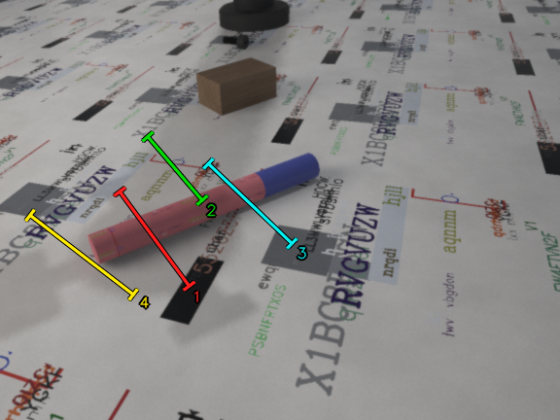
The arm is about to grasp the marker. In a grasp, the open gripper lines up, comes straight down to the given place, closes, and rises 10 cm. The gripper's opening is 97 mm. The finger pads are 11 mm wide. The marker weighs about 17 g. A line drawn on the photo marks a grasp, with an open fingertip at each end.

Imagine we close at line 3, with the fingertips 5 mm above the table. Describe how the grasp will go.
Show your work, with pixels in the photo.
Open fingertips: (208, 163) and (291, 243)
Way in: clear.
The fingers overlap it by 11 mm from their tips.
Width at the pads: 15 mm
Once gripped, the pads press on it head-on.
Weight: about 17 g
Center of mass: (213, 203), 19 mm horizontally from the middle of where it's gripped
The pads can hold that.
Answer: It's held firmly, and lifts cleanly.
